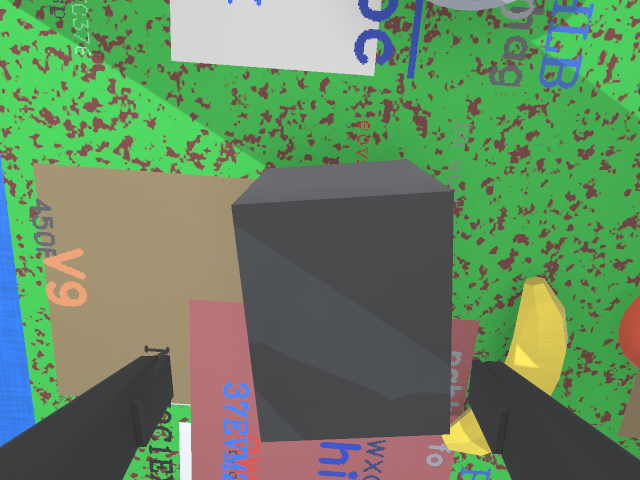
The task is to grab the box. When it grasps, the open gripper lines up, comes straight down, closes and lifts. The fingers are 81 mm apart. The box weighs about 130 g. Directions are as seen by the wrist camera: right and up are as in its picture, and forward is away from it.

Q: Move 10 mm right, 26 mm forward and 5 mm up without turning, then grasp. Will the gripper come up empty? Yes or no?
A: Yes

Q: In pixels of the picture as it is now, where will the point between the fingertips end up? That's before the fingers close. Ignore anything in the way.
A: (349, 337)
